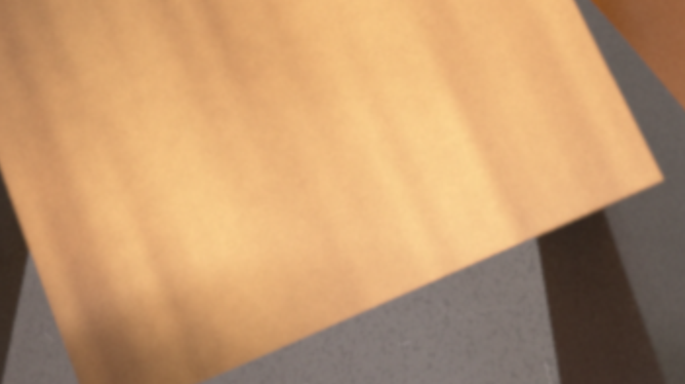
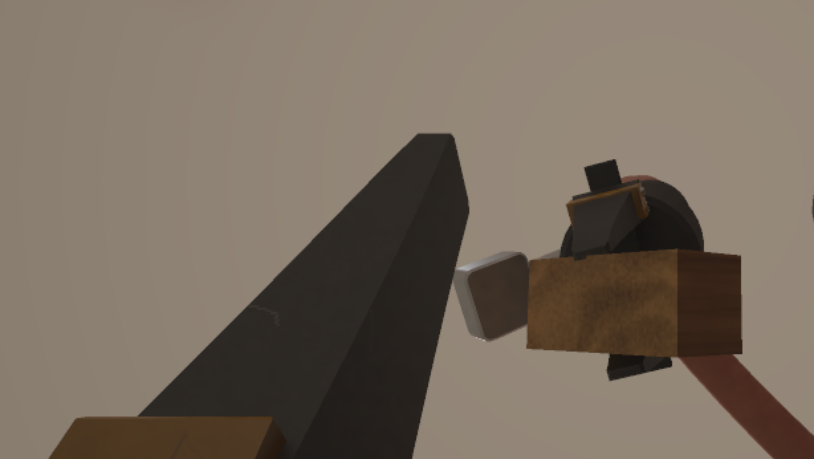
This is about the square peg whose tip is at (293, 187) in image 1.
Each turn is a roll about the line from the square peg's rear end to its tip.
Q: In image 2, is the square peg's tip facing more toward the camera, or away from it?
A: Toward
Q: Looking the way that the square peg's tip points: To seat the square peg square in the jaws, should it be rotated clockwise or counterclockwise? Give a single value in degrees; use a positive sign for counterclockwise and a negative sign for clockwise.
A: -23
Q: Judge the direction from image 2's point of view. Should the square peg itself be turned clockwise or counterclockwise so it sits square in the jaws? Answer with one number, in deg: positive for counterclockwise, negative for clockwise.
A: 23
